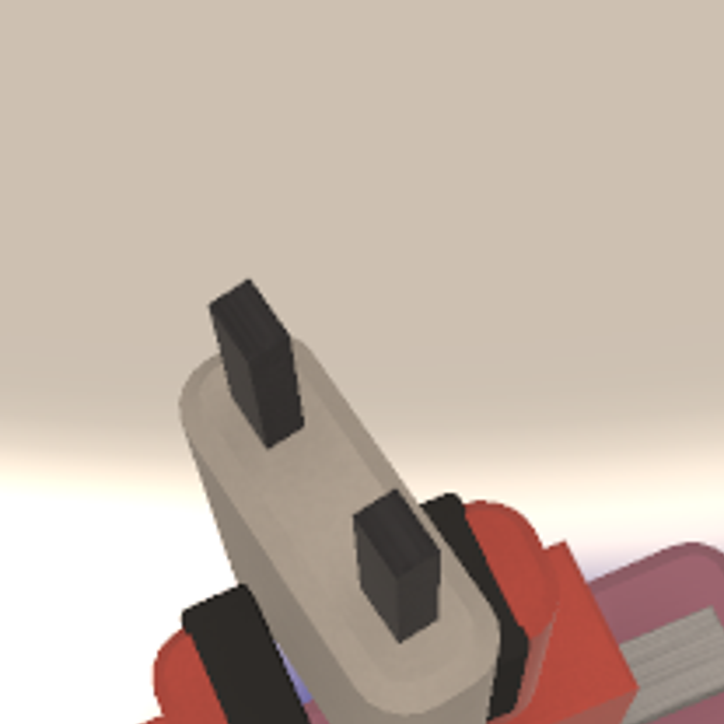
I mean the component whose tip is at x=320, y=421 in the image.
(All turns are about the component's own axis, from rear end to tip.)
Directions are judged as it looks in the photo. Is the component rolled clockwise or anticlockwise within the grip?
anticlockwise

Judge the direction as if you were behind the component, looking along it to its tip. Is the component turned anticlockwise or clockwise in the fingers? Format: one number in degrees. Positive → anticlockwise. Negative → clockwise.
-9
